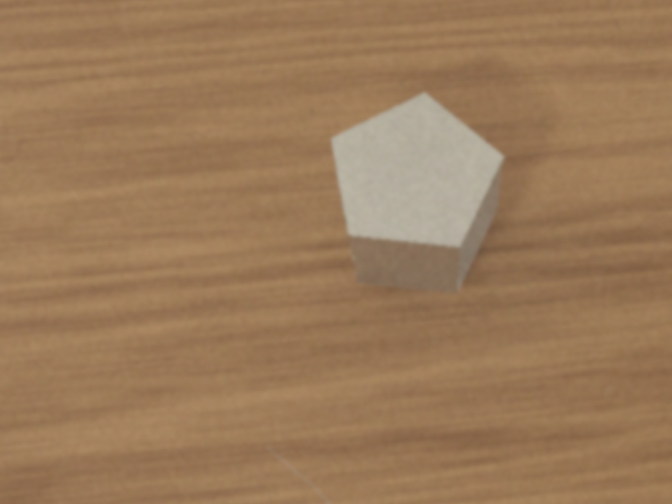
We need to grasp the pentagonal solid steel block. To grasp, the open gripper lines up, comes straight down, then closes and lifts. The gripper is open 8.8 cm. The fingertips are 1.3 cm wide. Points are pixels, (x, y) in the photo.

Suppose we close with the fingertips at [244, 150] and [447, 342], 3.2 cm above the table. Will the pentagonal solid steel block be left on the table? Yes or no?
Yes
